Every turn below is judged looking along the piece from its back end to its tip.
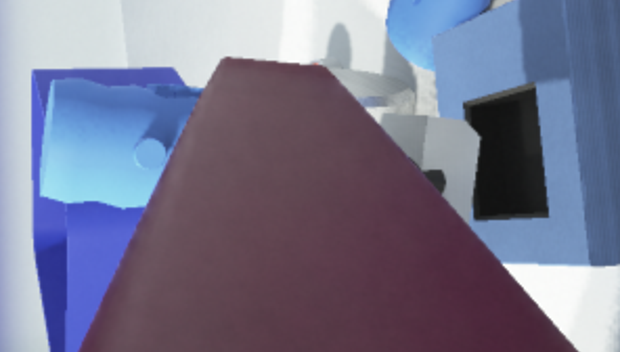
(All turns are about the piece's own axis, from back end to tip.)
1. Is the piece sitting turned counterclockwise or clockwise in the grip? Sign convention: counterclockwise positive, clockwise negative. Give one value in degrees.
26
